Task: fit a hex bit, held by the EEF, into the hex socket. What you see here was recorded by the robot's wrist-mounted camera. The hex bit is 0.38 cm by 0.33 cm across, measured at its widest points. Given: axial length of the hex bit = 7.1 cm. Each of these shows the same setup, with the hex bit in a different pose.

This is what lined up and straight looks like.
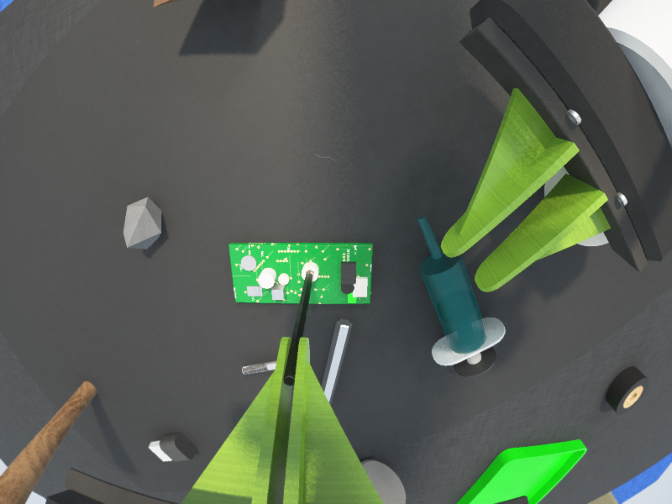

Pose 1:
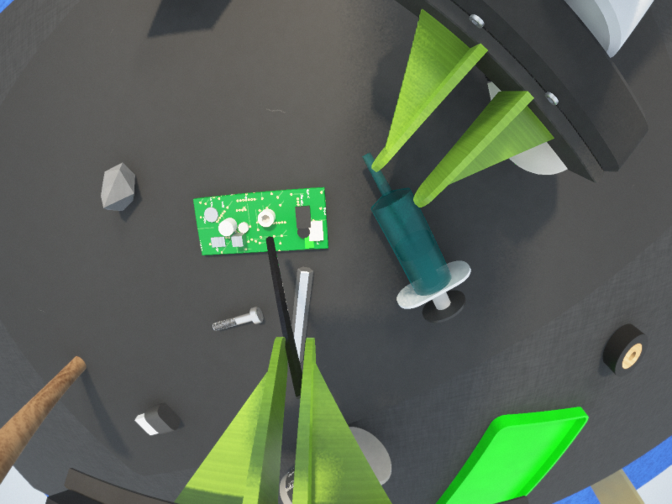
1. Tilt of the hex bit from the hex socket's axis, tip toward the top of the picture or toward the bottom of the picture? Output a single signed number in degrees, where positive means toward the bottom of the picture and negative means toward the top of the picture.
-22

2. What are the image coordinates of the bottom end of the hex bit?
[269, 239]

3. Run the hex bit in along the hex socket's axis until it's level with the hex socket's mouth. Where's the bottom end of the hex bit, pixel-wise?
[278, 226]

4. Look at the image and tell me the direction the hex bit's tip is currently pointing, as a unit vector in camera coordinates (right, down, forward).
[-0.26, -0.64, 0.73]

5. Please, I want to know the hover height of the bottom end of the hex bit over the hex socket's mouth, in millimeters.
21

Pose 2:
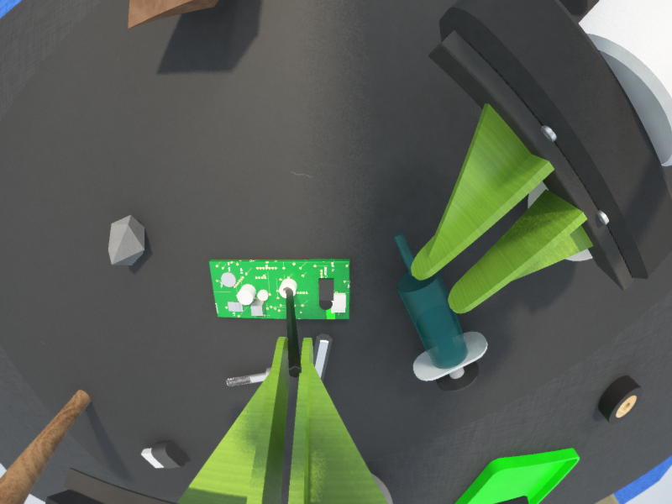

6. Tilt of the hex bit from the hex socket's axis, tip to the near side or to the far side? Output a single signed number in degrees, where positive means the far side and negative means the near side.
10

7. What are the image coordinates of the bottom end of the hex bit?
[289, 291]

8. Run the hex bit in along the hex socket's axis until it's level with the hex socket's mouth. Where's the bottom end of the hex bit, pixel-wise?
[289, 291]

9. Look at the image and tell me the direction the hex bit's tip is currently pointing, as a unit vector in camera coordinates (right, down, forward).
[-0.16, -0.17, 0.97]

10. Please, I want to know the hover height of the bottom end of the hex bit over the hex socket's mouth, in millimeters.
1

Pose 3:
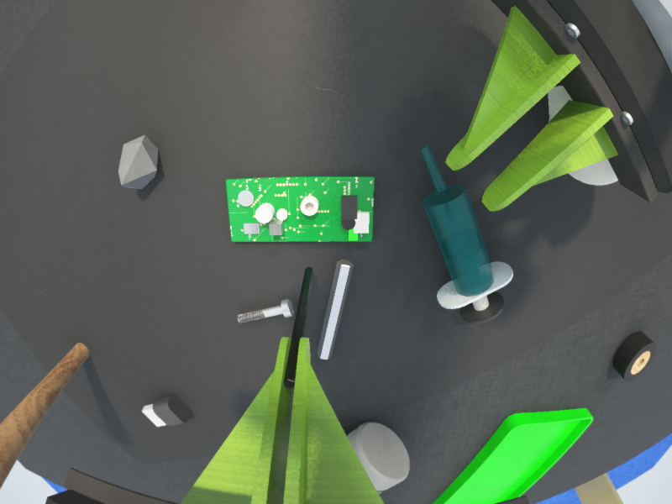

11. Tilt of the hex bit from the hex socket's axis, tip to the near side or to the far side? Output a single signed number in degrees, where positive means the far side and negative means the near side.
0

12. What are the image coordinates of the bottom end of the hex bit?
[309, 270]

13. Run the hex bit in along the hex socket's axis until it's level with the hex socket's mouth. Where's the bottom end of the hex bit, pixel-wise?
[310, 263]

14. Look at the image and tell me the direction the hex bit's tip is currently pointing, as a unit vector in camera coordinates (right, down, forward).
[0.00, -0.37, 0.93]

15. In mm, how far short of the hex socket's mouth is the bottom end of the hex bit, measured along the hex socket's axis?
Hard to tell when looking along the axis: probably 2 to 17 mm. A side view would help.

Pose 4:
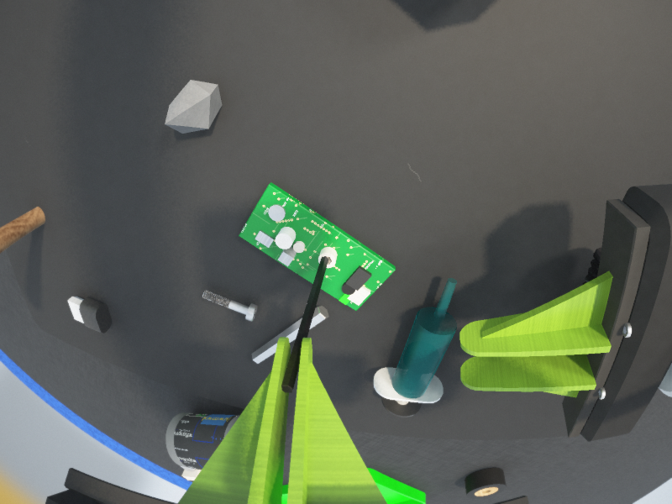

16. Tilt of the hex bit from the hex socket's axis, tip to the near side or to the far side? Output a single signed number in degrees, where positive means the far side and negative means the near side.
0

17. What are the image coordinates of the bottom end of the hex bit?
[324, 259]

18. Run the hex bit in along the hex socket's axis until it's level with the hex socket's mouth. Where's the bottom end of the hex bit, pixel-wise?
[324, 259]

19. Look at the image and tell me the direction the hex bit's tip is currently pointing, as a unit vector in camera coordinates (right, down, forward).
[0.12, -0.47, 0.88]

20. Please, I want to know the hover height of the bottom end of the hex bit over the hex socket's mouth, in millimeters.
0
